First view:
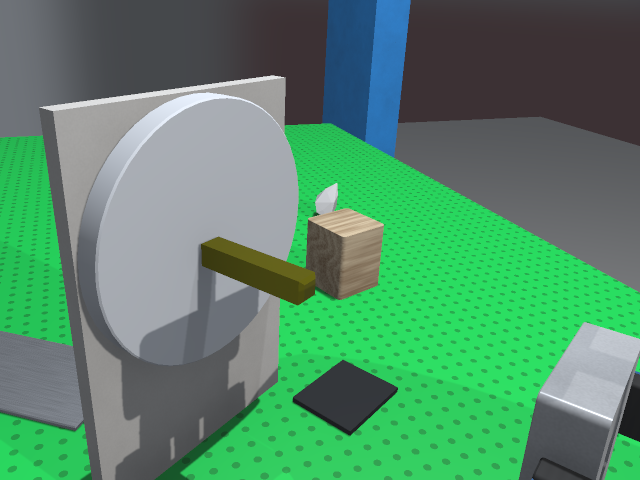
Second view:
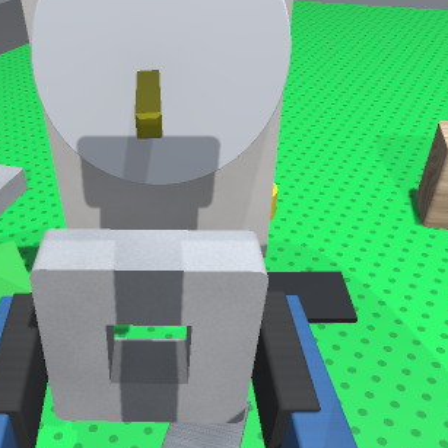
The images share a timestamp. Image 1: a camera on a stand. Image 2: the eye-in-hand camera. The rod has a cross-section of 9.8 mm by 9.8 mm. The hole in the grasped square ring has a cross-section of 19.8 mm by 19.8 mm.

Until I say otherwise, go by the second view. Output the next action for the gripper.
Turn the grasped square ring 3.4° anticlockwise, as seen from its rear end. Move the grasped square ring 14 mm toward the viewer. Then push it straight on.
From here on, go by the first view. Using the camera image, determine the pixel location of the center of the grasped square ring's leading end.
[546, 427]
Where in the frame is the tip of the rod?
[309, 290]
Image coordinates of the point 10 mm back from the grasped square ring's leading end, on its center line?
[582, 442]
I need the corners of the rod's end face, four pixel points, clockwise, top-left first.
[304, 285], [315, 278], [314, 294], [304, 301]
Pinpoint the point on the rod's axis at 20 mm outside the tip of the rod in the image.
[356, 308]
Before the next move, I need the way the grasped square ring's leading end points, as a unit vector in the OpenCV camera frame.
[-0.80, -0.24, 0.54]
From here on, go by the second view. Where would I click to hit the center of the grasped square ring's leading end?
[150, 311]
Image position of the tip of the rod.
[149, 127]
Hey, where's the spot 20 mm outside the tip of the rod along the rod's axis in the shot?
[149, 151]
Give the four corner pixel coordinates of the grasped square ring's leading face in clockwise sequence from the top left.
[41, 228], [259, 230], [236, 378], [65, 375]
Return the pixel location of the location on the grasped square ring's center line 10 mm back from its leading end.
[149, 337]
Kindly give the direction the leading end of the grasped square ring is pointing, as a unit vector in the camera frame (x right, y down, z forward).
[0.02, -0.64, 0.77]
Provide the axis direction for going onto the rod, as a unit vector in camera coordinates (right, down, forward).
[0.00, -0.66, 0.75]
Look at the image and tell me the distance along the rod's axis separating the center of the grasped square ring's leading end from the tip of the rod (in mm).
87
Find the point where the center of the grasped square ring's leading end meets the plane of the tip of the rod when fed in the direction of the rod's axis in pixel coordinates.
[149, 163]
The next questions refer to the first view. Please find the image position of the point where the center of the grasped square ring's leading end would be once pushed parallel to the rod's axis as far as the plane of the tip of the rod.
[307, 324]
